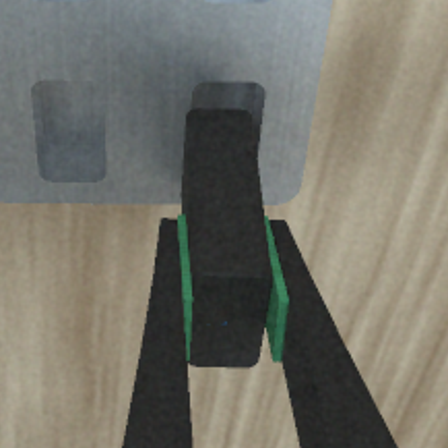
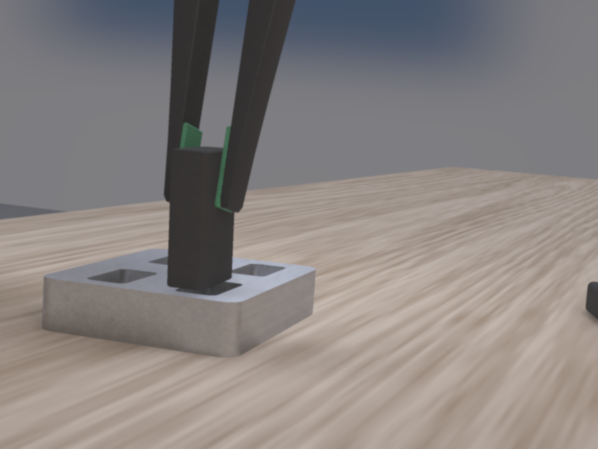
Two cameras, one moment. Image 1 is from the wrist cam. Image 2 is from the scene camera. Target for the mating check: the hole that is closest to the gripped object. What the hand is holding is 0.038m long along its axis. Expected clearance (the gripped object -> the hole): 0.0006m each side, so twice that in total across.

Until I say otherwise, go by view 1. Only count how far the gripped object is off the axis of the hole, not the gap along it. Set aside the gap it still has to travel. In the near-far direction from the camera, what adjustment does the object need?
Move it nearer the camera.
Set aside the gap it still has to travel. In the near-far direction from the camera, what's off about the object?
It's too far from the camera.
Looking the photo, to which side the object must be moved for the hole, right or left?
Right
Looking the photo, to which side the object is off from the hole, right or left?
Left
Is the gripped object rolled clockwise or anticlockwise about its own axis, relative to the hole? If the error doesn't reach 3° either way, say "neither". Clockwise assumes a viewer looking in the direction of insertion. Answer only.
neither
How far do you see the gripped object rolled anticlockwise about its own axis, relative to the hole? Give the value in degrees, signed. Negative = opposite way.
-1
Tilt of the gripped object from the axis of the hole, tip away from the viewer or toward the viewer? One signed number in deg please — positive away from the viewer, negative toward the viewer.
-1
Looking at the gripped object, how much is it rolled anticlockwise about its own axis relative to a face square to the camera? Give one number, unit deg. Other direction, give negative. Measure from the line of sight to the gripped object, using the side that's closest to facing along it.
-7
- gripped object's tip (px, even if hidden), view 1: [215, 155]
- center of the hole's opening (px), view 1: [224, 135]
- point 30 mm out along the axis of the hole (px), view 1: [238, 256]
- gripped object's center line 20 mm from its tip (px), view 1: [220, 235]
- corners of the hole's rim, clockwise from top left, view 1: [192, 81], [266, 82], [254, 184], [187, 183]
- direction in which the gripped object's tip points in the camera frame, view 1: [0.03, -0.65, 0.76]
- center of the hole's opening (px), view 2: [209, 287]
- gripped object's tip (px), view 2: [200, 282]
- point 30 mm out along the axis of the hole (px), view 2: [216, 183]
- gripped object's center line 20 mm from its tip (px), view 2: [202, 212]
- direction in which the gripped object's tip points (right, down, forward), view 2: [-0.05, 0.99, 0.13]
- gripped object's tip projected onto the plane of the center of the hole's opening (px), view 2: [199, 288]
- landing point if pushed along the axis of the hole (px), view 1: [214, 149]
